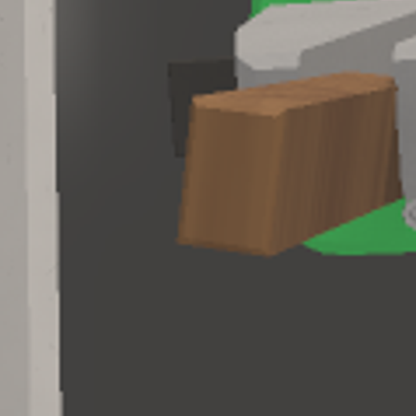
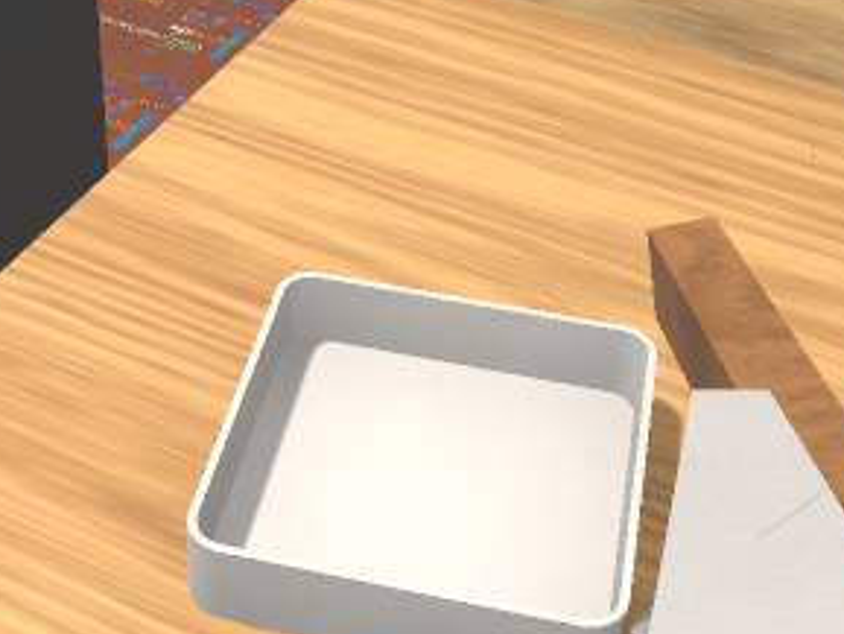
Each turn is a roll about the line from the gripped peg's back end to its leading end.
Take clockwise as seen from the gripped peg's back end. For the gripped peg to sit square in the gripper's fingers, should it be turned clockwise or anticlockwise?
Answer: Clockwise
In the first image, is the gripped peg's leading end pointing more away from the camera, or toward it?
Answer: Toward
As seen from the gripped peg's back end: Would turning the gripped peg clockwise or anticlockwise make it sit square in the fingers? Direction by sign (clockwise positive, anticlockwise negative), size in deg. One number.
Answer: 10.7
